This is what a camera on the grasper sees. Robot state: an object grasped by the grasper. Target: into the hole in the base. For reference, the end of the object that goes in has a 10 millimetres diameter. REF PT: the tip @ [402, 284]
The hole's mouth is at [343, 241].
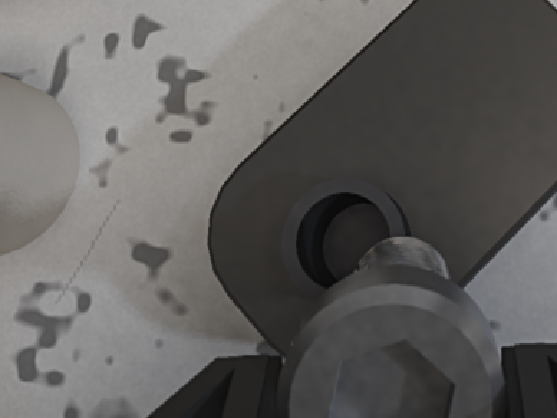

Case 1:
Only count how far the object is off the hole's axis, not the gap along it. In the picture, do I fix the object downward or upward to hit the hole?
Fix it upward in the picture.
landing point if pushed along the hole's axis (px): [411, 283]
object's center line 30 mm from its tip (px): [391, 402]
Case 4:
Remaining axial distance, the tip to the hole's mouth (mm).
Hard to tell from nearly end-on: about 4 to 16 mm. A look from the side would help.
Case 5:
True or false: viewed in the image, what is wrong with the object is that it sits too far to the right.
True
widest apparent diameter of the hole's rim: 99 px
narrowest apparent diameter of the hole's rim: 93 px
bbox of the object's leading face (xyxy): [354, 235, 450, 333]
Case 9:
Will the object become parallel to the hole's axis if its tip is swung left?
no
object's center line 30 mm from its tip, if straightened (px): [359, 288]
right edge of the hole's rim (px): [390, 241]
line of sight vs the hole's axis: 9.3°
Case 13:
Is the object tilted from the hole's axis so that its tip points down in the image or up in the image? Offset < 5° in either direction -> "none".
up
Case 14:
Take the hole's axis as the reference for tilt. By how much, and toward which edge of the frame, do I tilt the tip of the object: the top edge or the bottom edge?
14.0° toward the bottom edge
